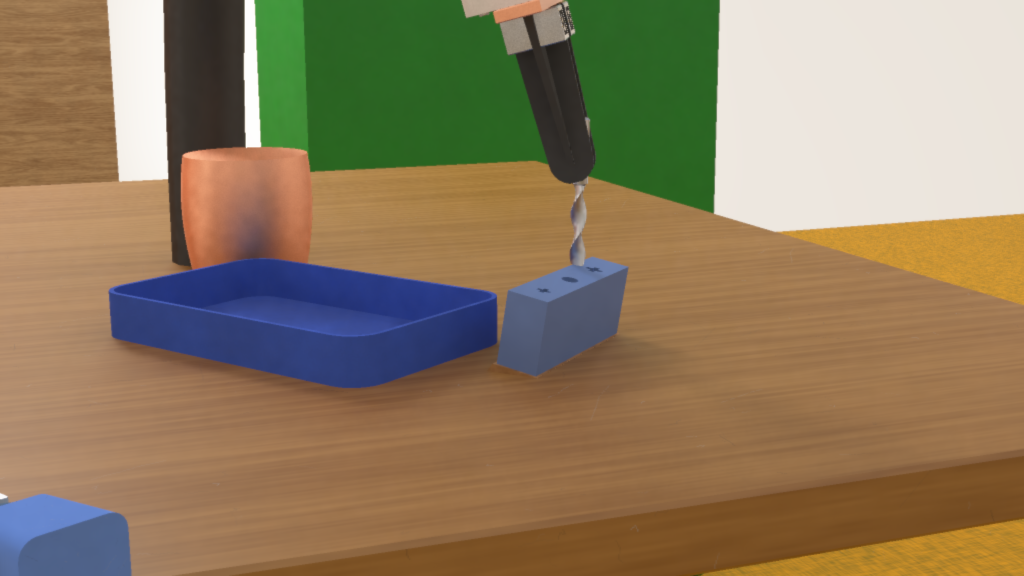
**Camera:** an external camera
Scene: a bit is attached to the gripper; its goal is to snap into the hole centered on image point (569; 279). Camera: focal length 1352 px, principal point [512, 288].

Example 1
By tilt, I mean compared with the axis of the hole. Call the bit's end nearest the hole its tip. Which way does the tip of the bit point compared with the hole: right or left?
Right
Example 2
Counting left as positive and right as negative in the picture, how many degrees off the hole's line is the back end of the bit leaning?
8°
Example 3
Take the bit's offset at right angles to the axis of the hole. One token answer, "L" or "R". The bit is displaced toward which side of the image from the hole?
R
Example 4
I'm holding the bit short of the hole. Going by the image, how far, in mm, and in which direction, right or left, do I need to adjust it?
2.3 mm, left
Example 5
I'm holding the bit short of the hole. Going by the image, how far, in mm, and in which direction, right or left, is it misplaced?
2.3 mm, right
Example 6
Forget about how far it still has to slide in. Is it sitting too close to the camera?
No
